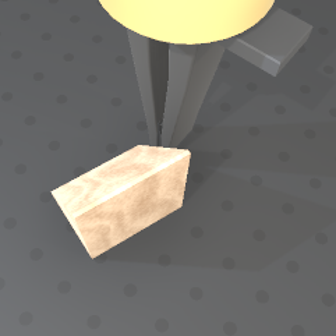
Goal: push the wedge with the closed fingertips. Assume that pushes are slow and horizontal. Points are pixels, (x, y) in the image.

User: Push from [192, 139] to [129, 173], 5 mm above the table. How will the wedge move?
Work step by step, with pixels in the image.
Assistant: In the image, it goes mostly left.
The center of mass is at [120, 194]. Projected to the push's height, it's at [122, 205].
The push's line passes above the center of mass.
Pushing left, above the center of mass, turns it counterclockwise.
Answer: It slides, and turns counterclockwise by about 25° (seen from above).
